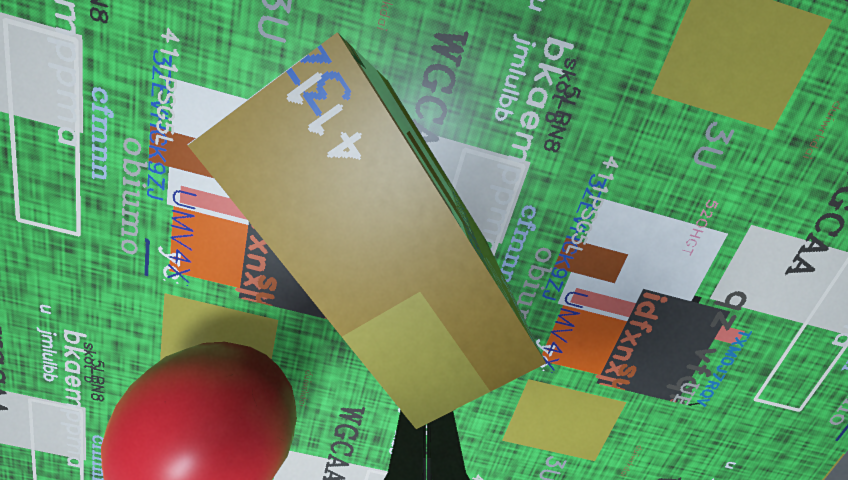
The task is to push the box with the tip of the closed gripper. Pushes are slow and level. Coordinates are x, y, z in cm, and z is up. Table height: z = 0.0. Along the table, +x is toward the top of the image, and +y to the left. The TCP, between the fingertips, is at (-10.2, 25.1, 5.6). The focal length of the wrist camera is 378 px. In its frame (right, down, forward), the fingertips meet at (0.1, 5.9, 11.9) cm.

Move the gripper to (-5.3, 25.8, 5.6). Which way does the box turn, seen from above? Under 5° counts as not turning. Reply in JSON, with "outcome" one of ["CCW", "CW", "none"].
{"outcome": "none"}
